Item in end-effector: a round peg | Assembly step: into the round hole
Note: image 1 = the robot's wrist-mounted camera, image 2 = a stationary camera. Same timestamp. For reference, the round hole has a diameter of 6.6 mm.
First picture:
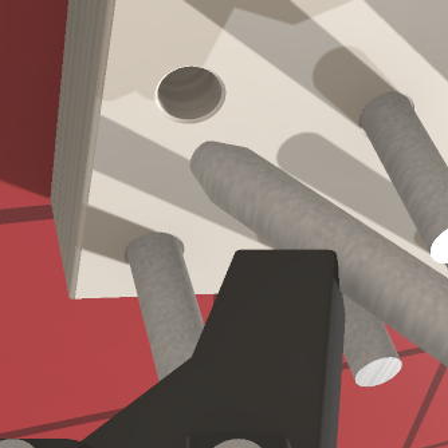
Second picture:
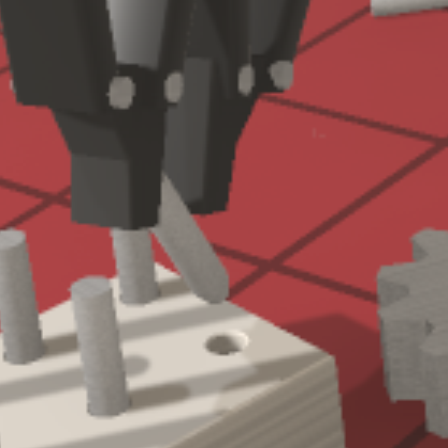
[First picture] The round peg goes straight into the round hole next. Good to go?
No. Swing the round peg's back end 28.9° left and 2.2° to the near side, pivoting on its leading end. Shift the round peg 0.8 mm right and 0.9 mm to the near side. Then push it straight in.
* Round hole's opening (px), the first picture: x=190, y=95
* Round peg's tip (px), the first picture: x=205, y=158
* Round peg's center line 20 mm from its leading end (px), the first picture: x=357, y=260
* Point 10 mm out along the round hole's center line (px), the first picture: x=214, y=159
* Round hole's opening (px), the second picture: x=226, y=342
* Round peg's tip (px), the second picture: x=217, y=293
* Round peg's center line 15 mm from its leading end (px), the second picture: x=185, y=244
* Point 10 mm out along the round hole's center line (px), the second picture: x=219, y=289
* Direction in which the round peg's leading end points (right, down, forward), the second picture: [0.32, 0.65, 0.69]
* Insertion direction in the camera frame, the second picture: [0.11, 0.94, 0.33]
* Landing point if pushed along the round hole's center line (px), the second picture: x=223, y=339
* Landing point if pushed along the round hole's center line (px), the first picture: x=186, y=104
